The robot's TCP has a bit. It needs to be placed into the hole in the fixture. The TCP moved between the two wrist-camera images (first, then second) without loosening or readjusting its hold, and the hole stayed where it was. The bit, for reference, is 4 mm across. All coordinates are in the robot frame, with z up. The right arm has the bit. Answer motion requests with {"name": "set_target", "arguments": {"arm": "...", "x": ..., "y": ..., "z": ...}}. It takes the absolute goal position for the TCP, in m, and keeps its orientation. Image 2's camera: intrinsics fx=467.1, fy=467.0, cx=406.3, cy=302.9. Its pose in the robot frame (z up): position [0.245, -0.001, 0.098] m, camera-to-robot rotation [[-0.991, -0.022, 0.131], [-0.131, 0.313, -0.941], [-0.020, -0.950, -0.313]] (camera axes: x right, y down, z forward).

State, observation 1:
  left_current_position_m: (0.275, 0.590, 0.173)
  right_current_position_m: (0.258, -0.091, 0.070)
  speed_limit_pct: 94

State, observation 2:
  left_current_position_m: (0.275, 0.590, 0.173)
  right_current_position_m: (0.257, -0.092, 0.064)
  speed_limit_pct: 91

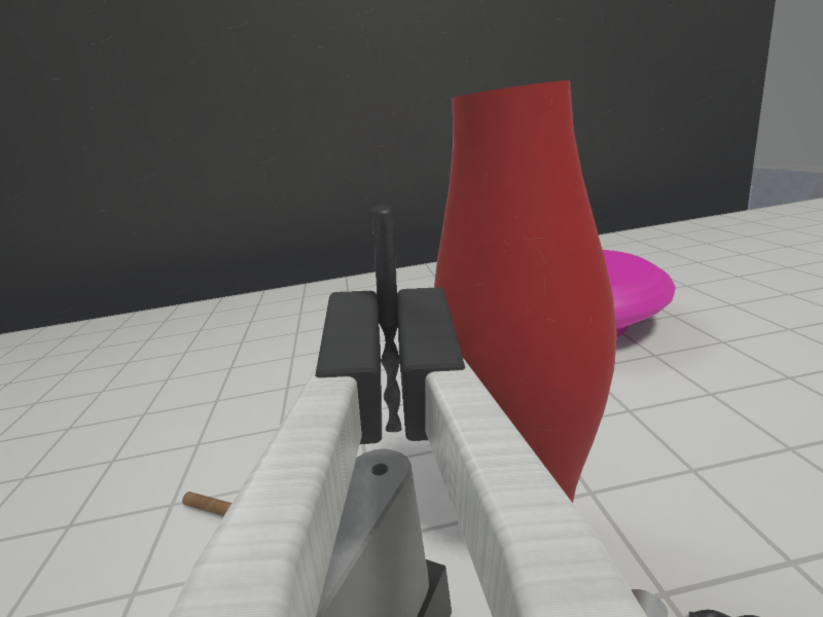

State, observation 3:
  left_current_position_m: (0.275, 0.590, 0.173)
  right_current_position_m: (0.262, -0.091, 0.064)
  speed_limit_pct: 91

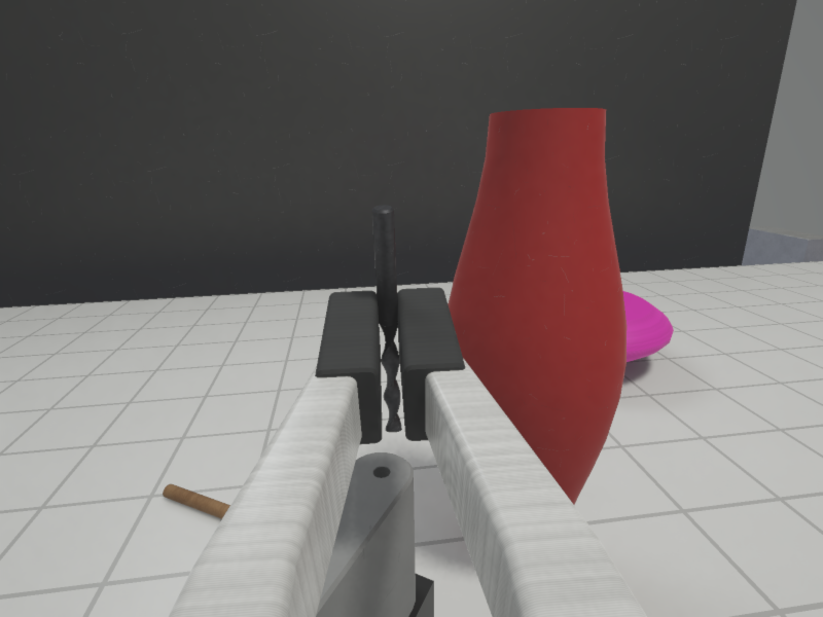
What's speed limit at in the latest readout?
91%

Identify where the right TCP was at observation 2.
(0.257, -0.092, 0.064)

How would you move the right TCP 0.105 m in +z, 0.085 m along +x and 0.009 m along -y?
{"name": "set_target", "arguments": {"arm": "right", "x": 0.347, "y": -0.100, "z": 0.169}}
